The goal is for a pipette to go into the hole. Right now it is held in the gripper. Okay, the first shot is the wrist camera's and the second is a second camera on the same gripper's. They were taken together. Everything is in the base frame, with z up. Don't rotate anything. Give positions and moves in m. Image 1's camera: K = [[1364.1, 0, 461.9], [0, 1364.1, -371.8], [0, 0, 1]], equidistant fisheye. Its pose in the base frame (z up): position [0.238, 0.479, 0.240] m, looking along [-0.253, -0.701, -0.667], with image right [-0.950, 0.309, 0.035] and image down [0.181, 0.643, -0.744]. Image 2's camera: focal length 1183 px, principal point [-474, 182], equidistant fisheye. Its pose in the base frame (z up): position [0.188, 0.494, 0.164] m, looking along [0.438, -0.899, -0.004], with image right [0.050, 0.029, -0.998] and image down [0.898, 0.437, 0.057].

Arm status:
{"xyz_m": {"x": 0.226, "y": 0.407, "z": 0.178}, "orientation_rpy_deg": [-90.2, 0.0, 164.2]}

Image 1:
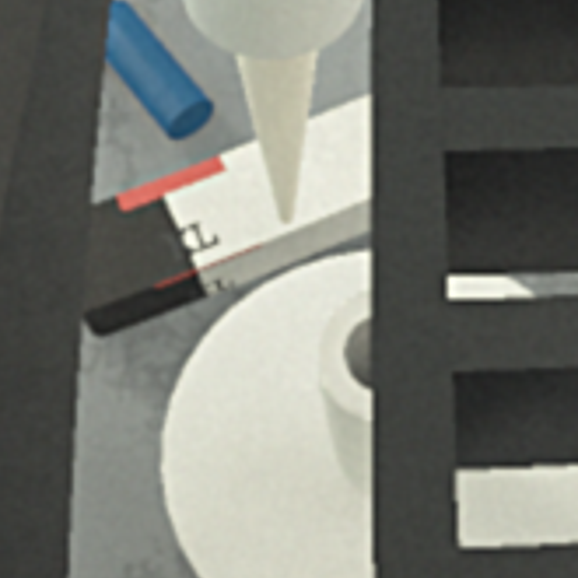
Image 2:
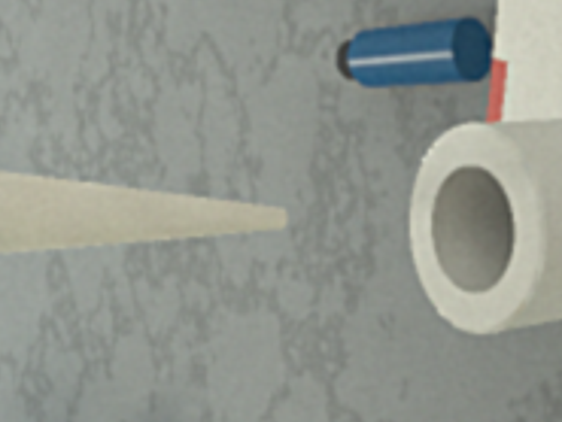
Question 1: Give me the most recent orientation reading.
[-90.2, 0.0, 164.2]
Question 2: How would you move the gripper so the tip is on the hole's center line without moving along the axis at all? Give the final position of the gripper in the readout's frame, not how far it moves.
{"x": 0.219, "y": 0.423, "z": 0.178}
